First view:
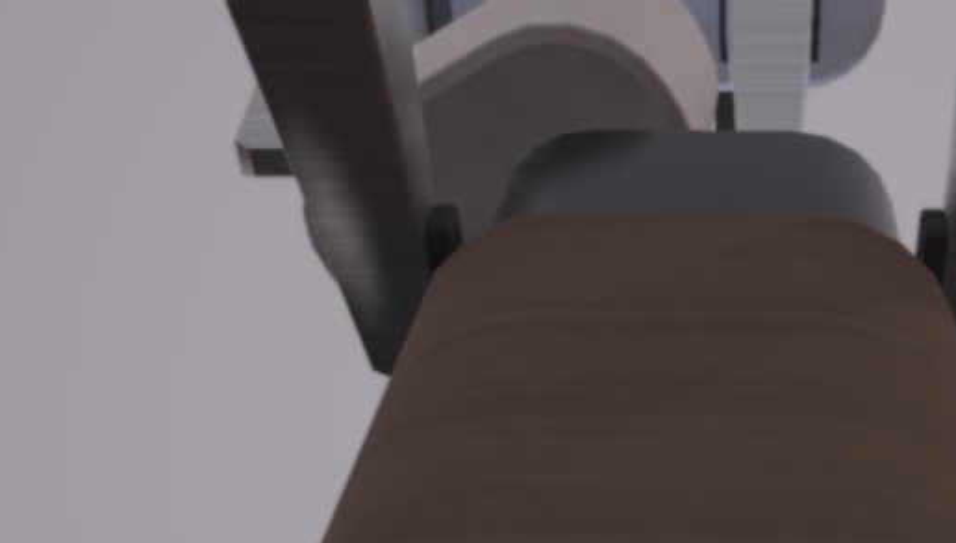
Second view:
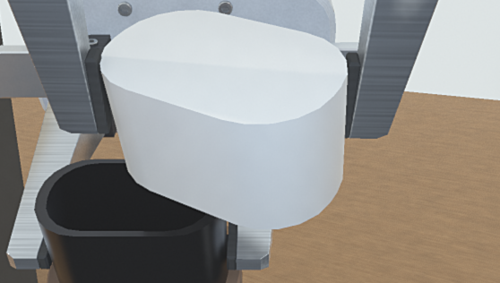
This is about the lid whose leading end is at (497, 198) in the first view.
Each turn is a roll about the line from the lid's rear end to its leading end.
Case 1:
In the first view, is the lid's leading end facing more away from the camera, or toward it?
toward
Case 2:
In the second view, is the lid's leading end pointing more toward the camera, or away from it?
away
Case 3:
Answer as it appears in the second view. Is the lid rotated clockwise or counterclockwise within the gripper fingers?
clockwise
